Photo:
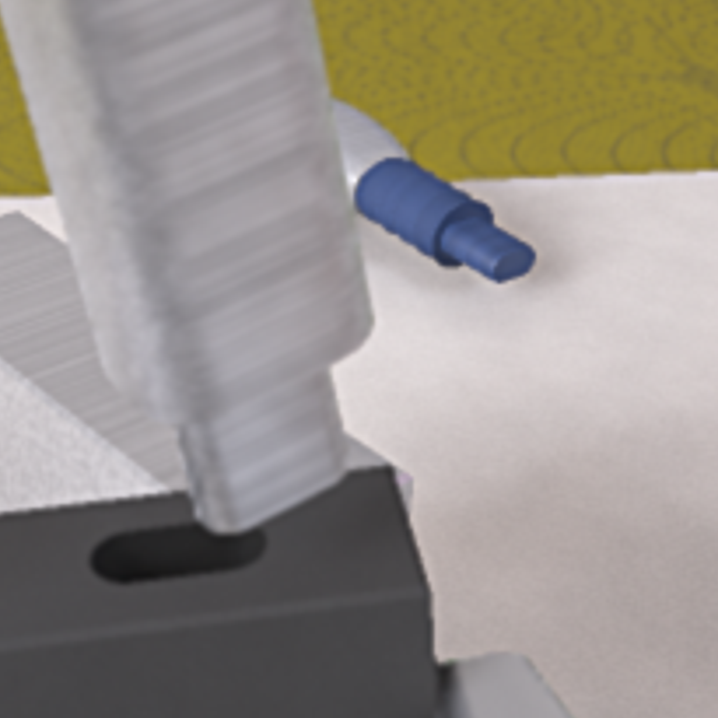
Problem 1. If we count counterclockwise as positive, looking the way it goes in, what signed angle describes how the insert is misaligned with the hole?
22°
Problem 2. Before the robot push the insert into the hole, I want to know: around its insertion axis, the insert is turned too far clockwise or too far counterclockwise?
Too far counterclockwise
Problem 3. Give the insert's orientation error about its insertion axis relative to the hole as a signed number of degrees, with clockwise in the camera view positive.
-22°
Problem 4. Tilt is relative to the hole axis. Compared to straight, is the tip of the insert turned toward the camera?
No
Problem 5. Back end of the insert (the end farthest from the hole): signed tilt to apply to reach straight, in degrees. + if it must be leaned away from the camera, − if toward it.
2°
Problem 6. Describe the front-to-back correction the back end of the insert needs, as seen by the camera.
Leaning away from the camera
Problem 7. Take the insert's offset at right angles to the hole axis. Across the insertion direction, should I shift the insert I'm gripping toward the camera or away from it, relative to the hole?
I should shift it away from the camera.
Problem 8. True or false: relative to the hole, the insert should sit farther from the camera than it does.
True
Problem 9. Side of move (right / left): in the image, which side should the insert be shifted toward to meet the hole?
Left
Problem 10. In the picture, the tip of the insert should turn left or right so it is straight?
left
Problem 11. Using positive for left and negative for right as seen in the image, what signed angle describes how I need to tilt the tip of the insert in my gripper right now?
8°
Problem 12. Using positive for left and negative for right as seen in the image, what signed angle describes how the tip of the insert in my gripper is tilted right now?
-8°
